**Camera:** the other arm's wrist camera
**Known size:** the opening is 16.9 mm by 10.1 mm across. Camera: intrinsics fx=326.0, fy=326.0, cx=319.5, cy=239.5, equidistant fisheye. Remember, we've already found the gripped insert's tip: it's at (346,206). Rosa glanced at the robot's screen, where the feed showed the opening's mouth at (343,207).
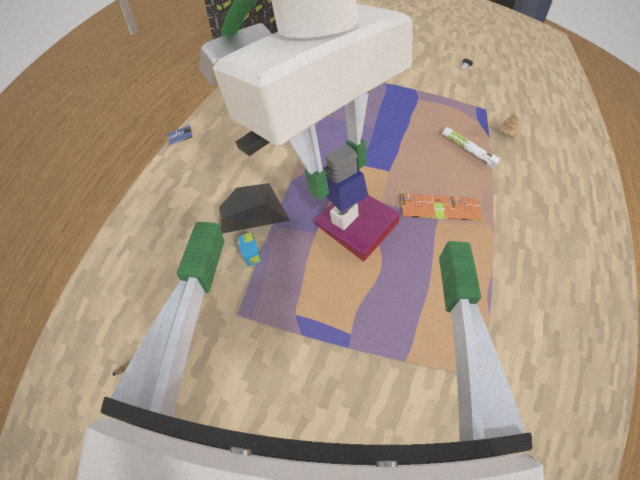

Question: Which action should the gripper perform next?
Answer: Turn the gripped insert 14° counterclockwise, as seen from its rear end. Move the gripped insert 2.5 mm left and 5.1 mm away from the camera. Then guide it straight in.
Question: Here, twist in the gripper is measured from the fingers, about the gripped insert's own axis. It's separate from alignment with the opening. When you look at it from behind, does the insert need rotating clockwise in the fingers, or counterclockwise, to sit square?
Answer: counterclockwise
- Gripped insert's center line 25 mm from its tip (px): (344,186)
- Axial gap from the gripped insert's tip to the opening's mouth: 8.3 mm
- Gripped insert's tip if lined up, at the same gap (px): (343,201)
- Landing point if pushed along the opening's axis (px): (347,211)
